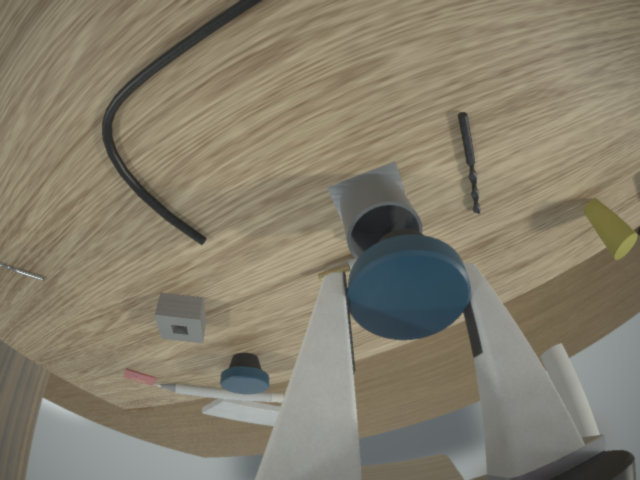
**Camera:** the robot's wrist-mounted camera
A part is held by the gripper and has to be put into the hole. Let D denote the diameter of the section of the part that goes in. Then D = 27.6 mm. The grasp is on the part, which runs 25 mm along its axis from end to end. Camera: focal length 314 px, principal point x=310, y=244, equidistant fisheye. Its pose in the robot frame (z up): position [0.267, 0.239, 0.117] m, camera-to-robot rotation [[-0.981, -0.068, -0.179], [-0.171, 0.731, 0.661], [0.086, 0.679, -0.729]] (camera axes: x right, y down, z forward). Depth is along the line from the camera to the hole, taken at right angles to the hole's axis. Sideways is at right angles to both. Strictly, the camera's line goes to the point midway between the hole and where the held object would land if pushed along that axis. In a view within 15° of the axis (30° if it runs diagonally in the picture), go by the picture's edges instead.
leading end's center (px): x=403, y=253
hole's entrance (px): x=385, y=236
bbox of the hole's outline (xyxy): [350, 204, 419, 264]
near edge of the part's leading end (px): x=394, y=230
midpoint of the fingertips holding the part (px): x=402, y=271
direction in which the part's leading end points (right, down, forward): [0.15, -0.58, 0.80]
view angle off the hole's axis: 36.1°
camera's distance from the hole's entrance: 12.4 cm
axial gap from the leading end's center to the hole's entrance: 11.4 mm
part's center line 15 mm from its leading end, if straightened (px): x=414, y=280

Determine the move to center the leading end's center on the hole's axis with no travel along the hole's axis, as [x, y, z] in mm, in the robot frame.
[4.1, 0.8, -0.3]

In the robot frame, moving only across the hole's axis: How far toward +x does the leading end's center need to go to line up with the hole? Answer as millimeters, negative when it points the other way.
+4.1

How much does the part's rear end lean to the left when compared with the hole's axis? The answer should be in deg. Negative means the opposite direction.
+9.2

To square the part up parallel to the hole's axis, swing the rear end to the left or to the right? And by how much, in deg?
9.2° right

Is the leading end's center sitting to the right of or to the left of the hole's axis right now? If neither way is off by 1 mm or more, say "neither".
right

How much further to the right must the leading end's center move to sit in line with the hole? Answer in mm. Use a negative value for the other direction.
-3.8

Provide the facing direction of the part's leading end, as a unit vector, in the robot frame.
[-0.25, 0.08, -0.96]
